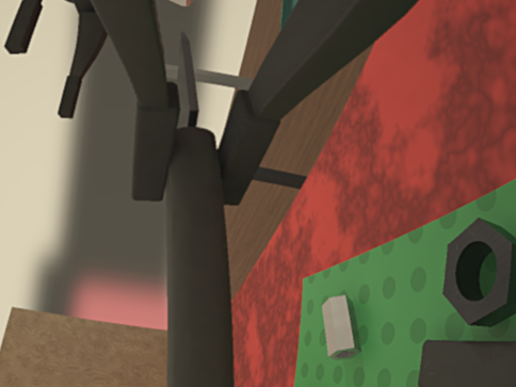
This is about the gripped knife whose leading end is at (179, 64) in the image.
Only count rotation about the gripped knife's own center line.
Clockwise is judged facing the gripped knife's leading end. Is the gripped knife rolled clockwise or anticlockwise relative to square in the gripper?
clockwise
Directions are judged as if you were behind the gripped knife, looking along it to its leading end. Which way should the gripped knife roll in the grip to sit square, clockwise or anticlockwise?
clockwise
